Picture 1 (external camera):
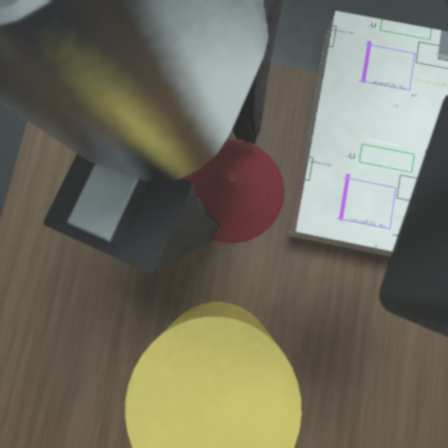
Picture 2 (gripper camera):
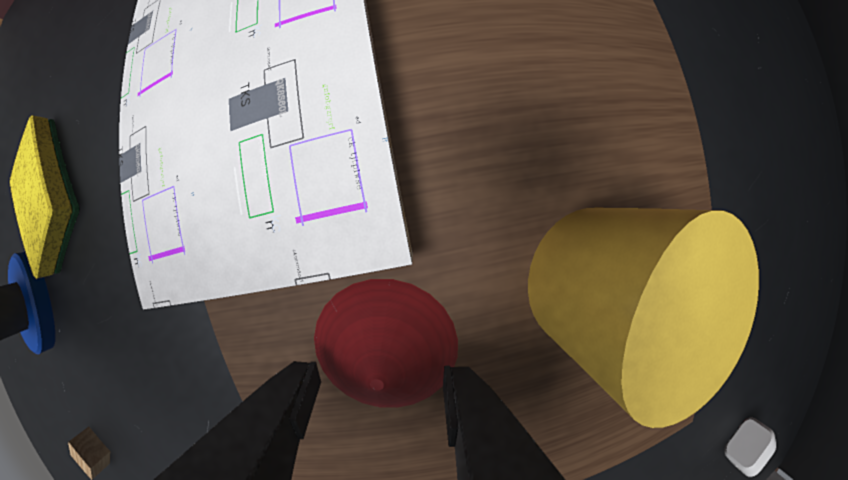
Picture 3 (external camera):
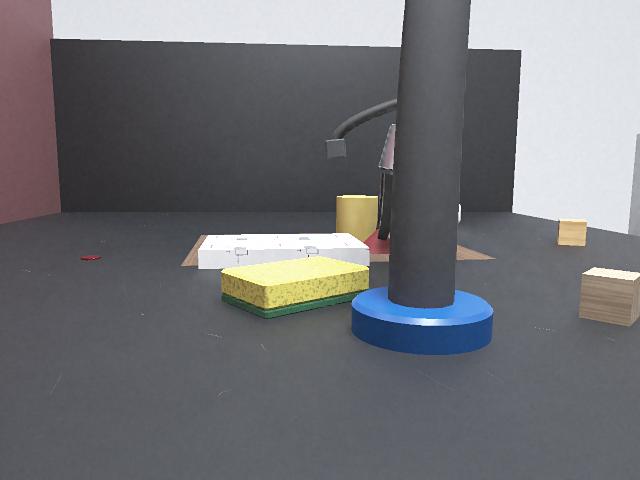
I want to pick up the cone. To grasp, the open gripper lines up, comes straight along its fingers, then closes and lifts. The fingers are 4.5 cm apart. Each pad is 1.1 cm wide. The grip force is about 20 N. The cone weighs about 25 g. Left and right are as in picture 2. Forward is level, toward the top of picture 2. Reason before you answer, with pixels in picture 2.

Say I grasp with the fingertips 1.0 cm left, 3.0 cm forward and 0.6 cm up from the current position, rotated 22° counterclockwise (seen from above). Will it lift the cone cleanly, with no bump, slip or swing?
Open fingertips: (285, 321) and (410, 275)
Their height above the table: 2.4 cm
Way in: clear.
Between the pads: nothing. They close 1.4 cm to the side of it.
Answer: No.
